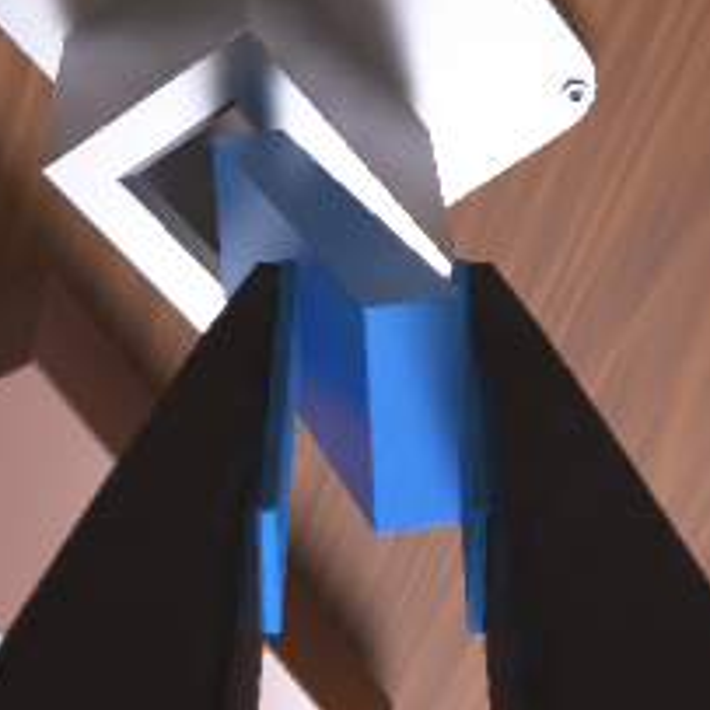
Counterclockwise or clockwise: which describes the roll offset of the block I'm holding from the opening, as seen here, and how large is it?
Clockwise, 36°.
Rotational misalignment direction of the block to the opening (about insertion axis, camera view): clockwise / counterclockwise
clockwise
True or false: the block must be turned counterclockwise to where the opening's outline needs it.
True
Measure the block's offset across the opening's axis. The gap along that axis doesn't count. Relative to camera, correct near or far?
Far
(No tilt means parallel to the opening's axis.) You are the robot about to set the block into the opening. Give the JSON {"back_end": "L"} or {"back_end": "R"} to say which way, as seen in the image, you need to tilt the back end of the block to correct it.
{"back_end": "L"}
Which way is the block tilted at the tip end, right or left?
Left
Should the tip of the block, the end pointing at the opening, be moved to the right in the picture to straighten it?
Yes
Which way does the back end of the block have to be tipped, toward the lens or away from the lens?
Away from the lens
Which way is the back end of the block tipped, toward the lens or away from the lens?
Toward the lens
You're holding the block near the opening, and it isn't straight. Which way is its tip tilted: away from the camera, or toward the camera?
away
